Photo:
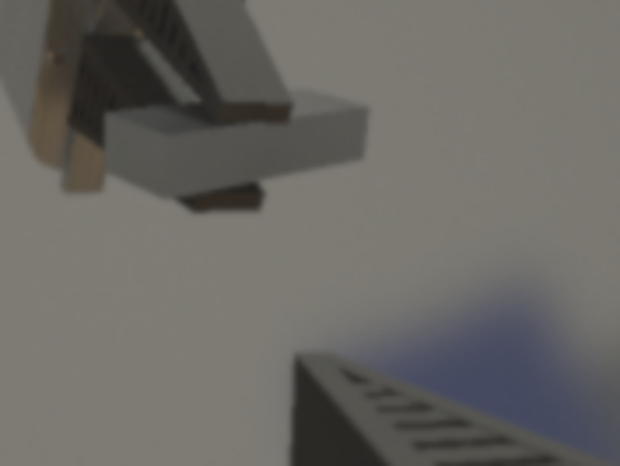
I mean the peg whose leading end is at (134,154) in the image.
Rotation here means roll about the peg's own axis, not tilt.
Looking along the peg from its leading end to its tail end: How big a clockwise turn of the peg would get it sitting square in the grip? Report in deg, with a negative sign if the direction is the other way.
16
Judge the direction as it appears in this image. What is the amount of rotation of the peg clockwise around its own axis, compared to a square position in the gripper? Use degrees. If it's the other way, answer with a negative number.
-16
